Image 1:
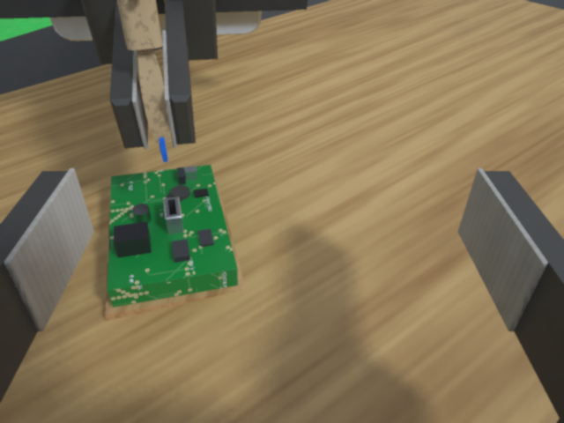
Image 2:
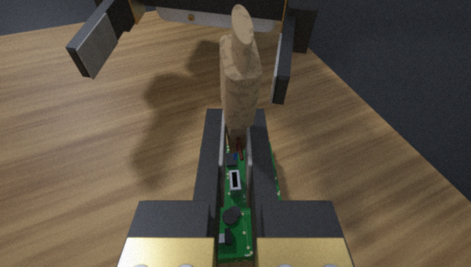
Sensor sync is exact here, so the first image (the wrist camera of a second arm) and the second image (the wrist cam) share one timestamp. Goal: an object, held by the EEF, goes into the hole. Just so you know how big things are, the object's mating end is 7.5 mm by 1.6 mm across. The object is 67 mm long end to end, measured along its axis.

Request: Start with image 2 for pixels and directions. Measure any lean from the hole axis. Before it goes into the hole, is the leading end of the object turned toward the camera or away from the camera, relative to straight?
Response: away
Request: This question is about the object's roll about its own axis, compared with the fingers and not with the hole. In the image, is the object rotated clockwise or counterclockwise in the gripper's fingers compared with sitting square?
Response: counterclockwise
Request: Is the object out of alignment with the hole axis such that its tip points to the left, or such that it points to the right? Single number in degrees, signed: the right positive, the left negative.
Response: -2
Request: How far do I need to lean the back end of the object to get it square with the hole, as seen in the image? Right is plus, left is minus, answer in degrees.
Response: -2°
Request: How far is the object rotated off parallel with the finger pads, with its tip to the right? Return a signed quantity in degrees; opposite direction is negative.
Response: -2
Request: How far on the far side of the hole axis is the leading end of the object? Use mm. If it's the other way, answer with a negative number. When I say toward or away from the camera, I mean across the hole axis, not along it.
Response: 1.2
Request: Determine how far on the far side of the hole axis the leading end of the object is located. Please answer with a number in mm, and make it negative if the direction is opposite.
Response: 1.2
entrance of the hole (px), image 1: x=172, y=206
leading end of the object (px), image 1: x=164, y=158
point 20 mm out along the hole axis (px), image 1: x=164, y=158
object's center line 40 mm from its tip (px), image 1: x=139, y=21
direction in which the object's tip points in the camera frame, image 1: [0.04, 0.85, 0.52]
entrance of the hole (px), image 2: x=234, y=179
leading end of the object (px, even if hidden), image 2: x=234, y=153
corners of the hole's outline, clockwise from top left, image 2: x=231, y=172, x=236, y=171, x=238, y=187, x=232, y=187
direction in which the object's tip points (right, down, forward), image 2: [-0.03, 0.48, 0.87]
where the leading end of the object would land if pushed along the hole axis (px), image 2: x=234, y=177
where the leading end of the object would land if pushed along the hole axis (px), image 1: x=172, y=209
